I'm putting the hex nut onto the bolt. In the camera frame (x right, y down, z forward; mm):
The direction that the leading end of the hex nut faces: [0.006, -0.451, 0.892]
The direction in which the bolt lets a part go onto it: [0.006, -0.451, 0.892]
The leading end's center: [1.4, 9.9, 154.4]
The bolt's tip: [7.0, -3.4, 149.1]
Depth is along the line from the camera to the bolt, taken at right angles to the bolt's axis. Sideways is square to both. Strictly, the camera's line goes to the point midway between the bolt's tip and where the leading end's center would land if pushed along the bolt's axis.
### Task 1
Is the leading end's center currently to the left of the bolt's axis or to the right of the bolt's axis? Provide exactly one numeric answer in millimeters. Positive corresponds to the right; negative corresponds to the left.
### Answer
-6
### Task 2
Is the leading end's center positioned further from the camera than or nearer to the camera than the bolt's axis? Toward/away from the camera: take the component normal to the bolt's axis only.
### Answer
further
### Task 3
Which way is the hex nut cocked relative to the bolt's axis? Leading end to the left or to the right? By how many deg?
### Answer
0°
